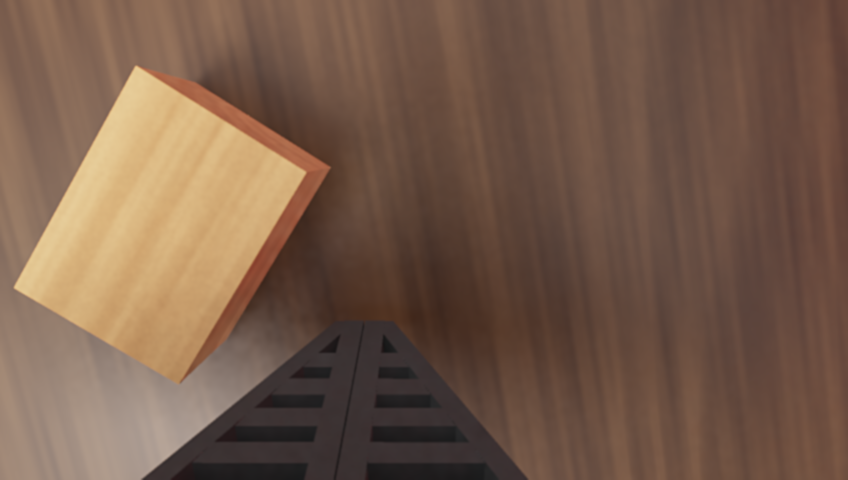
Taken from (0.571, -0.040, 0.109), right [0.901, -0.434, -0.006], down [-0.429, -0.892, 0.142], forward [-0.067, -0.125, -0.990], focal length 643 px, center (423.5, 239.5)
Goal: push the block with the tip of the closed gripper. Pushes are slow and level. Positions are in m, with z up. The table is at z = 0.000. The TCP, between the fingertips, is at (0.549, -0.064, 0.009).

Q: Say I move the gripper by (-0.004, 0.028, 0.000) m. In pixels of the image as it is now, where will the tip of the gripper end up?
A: (265, 198)

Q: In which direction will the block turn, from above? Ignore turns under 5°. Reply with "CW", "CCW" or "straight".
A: CCW
